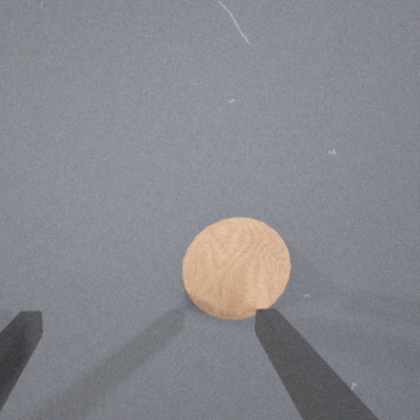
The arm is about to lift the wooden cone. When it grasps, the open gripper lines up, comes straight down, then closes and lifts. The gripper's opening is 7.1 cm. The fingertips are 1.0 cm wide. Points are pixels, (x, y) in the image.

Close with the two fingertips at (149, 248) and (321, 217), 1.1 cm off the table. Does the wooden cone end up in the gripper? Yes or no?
No
